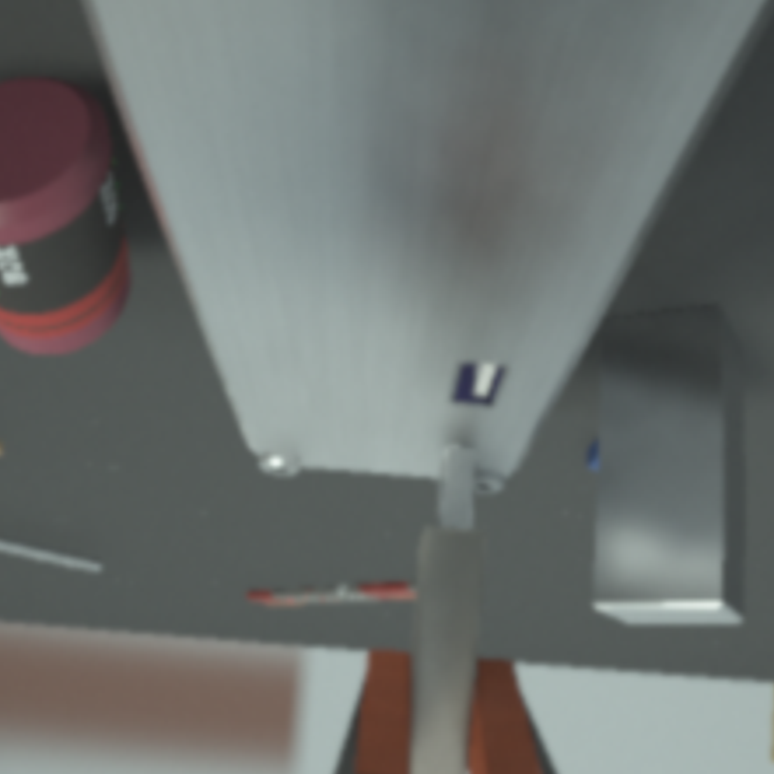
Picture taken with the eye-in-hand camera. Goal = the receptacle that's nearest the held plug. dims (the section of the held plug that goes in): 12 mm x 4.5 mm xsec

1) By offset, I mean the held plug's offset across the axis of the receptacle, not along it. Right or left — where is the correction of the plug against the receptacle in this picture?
Right
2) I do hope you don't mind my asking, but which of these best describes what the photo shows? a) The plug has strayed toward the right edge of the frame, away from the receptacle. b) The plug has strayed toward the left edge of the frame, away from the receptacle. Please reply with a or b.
b
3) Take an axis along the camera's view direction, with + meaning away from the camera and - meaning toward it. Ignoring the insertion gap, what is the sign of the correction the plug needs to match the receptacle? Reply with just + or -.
-
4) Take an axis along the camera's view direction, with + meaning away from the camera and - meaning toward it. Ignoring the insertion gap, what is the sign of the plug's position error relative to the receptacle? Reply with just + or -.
+
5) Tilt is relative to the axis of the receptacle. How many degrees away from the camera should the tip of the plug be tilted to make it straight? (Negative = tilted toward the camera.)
6°
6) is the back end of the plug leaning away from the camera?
yes
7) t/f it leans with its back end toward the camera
false
